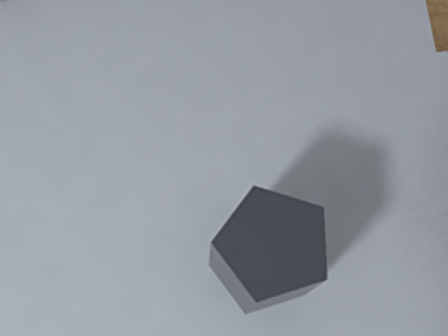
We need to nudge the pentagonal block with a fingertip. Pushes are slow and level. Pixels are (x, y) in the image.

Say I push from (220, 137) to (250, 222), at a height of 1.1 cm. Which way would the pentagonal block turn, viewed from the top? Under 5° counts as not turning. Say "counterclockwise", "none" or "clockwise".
none
